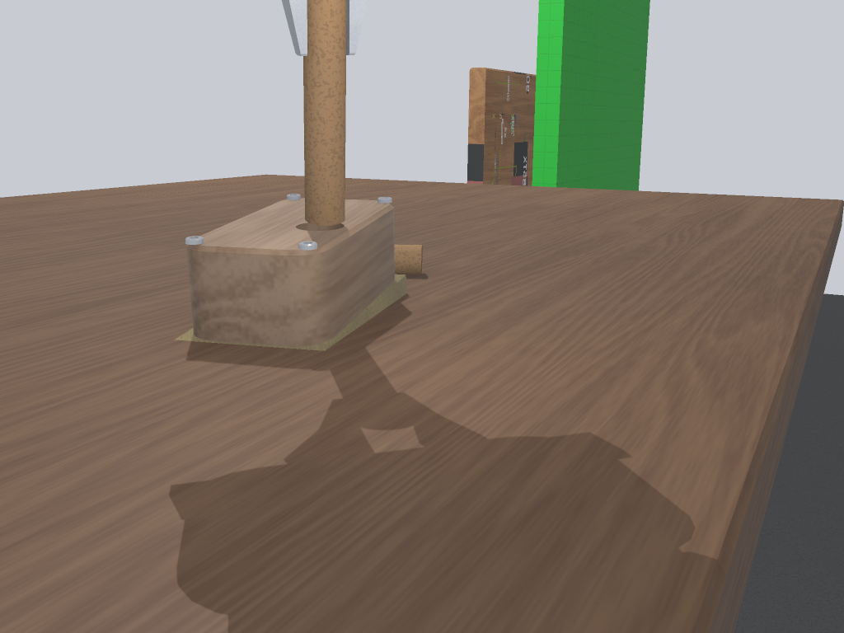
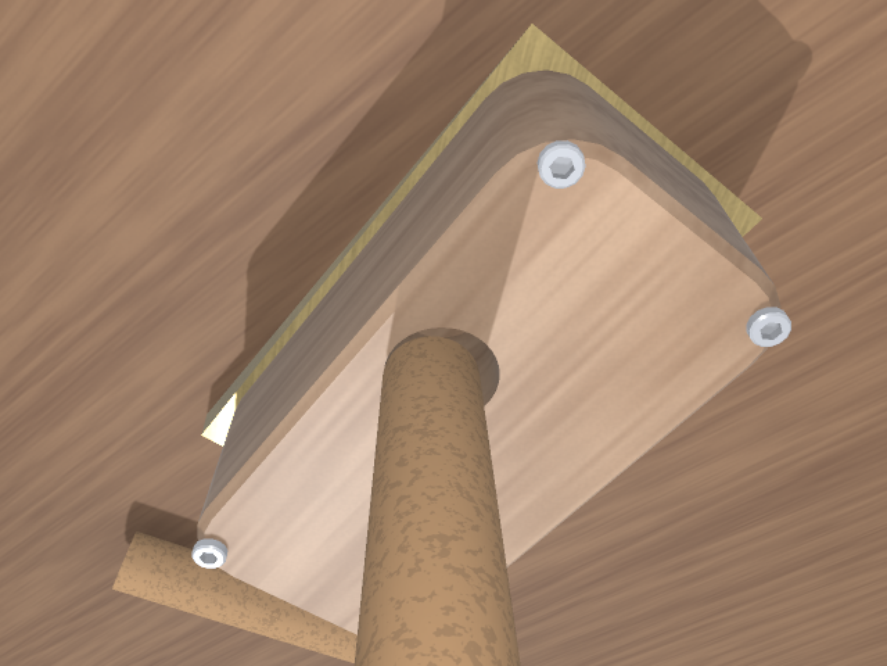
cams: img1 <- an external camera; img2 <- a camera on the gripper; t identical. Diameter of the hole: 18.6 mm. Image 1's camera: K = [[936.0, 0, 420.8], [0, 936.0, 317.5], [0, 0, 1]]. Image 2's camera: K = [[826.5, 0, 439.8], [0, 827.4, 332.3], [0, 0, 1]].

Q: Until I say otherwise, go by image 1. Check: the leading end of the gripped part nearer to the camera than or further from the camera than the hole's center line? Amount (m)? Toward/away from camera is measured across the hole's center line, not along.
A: 0.001 m nearer
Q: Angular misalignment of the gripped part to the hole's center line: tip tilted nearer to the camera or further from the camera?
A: Further
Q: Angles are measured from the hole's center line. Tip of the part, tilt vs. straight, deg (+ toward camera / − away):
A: -9.6°
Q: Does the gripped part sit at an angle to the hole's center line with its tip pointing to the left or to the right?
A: Left
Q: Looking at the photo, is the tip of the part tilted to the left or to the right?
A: To the left.
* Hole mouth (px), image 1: (320, 226)
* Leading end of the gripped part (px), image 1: (324, 218)
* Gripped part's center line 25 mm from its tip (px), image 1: (324, 155)
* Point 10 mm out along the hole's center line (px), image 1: (319, 200)
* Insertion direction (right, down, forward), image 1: [0.01, 0.96, 0.29]
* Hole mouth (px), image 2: (441, 376)
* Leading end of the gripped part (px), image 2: (431, 380)
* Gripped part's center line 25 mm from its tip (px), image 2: (433, 469)
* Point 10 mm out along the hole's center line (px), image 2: (441, 415)
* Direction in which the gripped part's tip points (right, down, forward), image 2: [-0.02, -0.40, 0.91]
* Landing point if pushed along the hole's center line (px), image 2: (431, 369)
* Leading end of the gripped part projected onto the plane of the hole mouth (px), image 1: (325, 226)
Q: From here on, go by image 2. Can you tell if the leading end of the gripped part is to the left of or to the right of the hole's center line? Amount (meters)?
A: 0.002 m left
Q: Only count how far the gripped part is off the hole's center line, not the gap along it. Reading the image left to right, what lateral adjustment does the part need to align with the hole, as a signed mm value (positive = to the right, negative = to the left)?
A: +2 mm
